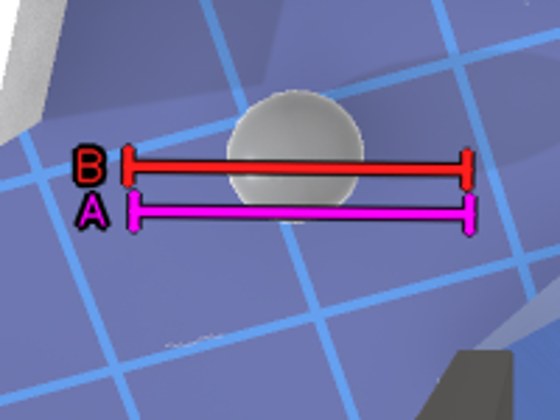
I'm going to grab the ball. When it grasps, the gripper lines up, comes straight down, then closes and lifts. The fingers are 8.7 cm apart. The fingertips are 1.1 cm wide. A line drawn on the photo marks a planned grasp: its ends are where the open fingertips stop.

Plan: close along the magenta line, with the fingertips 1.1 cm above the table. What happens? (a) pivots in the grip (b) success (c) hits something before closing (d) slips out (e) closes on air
d
